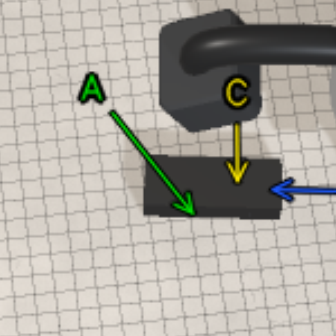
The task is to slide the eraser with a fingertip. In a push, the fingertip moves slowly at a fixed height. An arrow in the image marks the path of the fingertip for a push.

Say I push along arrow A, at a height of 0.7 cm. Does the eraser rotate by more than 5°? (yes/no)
yes
